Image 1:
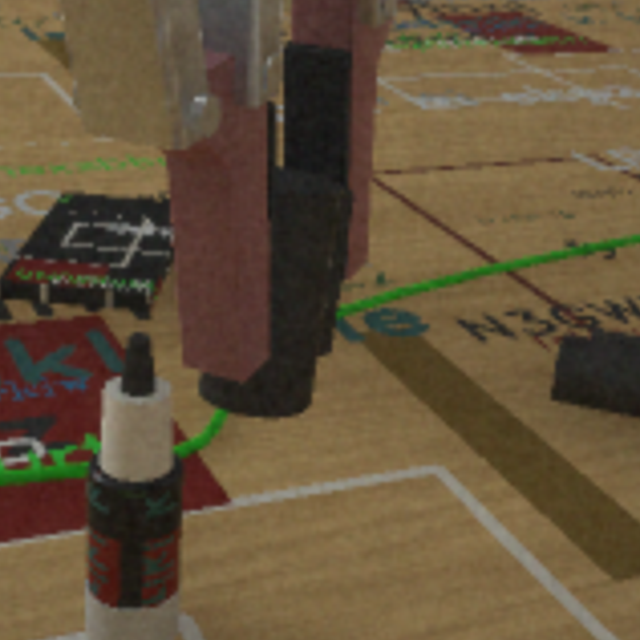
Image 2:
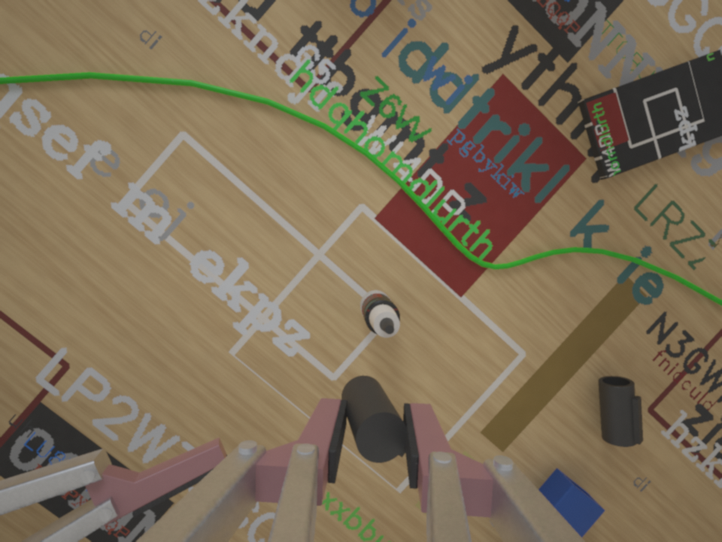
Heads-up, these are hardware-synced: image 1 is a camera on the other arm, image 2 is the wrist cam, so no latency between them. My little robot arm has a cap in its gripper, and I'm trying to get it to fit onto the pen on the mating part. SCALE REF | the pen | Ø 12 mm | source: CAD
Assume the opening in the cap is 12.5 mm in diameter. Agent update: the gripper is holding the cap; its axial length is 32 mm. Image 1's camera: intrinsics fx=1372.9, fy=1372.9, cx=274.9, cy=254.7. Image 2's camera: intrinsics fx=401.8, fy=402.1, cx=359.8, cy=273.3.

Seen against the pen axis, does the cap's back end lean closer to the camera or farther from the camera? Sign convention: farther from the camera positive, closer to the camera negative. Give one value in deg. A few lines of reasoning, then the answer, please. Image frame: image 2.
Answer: If it were straight, the cap would be seen about 22° from end-on
It's seen about 25° from end-on
Its back end leans 25 - 22 = 3° farther from the camera, so its leading end points closer to the camera
Answer: 3
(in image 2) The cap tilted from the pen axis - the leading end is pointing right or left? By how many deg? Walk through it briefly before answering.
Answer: Leading end at (362, 395)
30 mm back along its center line: (380, 433)
If it were straight, that would be at (368, 433)
The difference has a component of 10.6 px right
At about 3.18 px/mm, that's 10.6 / 3.18 = 3.3 mm
Its back end leans asin(3.3 / 30) = 6° that way, so its leading end points left
Answer: left, 6 deg
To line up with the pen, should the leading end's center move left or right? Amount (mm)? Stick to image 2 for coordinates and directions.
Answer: right, 18.1 mm
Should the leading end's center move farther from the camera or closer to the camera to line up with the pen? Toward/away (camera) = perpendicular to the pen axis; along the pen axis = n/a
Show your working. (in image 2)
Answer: Image 2: leading end at (362, 395), pen at (389, 329)
Image 1: leading end at (254, 396), pen at (139, 337)
Let g be the gap along the axis, d the offset away from image 2's camera, and s the offset to the right in image 2
s ≈ -18.1 mm
In image 2 it looks 16.4 mm out along the axis: 0.26 g + 0.94 d + 0.21 s = 16.4
In image 1 it looks -8.3 mm out along the axis: 0.91 g - 0.09 d + 0.41 s = -8.3
Solving: g = 1.1 mm, d = 21.2 mm
Answer: closer
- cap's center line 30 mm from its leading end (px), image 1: (281, 195)
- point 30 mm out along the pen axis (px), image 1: (143, 156)
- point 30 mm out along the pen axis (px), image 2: (402, 351)
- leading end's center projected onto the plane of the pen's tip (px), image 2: (362, 394)
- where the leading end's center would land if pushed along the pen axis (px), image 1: (254, 403)
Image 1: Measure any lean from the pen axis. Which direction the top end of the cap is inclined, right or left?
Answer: It is inclined to the right.
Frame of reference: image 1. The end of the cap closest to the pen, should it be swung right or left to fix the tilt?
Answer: It should be swung right.
